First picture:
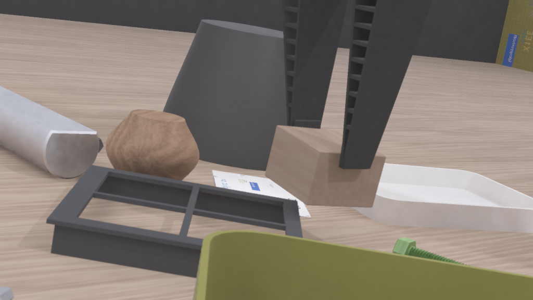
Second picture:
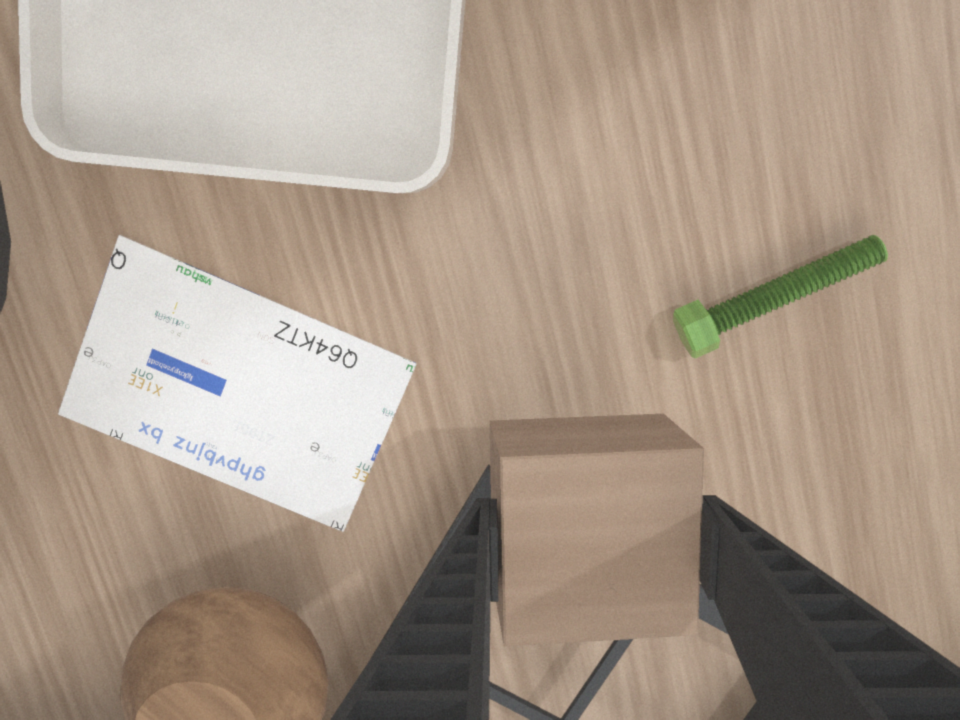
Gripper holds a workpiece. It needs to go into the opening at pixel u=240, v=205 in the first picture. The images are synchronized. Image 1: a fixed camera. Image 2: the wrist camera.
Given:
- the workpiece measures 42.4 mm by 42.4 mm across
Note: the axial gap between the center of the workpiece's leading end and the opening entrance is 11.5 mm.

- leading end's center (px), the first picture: (317, 191)
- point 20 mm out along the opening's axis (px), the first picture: (247, 167)
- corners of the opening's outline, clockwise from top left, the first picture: (199, 187), (283, 201), (285, 224), (193, 208)
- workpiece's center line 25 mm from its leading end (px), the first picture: (329, 147)
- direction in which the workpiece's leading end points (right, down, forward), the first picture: [-0.23, 0.94, 0.24]
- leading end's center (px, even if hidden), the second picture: (576, 499)
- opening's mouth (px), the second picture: (532, 620)
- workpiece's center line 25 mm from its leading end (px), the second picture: (598, 542)
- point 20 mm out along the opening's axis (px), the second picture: (536, 664)
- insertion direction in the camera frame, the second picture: [0.01, -0.21, 0.98]
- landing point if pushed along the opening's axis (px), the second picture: (571, 482)
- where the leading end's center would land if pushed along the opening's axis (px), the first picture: (313, 212)

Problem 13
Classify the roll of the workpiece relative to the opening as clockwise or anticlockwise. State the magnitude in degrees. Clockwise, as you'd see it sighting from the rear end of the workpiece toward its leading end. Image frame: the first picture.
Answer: anticlockwise, 31°

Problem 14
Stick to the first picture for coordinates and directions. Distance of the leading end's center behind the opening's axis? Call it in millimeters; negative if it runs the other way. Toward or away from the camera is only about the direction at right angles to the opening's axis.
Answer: 14

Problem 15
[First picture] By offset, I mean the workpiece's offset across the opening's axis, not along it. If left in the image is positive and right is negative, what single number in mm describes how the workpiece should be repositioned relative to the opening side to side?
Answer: +38 mm

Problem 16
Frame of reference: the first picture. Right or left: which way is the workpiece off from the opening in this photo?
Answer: It's off to the right.

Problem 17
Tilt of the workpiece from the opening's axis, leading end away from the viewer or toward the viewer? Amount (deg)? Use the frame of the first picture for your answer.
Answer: away, 3°

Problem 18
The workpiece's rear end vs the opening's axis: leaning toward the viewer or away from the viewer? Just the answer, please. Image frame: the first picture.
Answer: toward

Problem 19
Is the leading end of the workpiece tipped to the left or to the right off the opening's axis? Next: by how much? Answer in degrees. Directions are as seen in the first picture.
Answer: left, 3°

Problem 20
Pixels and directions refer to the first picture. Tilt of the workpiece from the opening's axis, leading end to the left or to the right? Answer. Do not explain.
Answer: left

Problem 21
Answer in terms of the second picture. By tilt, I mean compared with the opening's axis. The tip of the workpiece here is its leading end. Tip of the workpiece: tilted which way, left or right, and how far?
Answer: 5° to the left

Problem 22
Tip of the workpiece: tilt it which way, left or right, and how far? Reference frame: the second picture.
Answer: 5° to the right
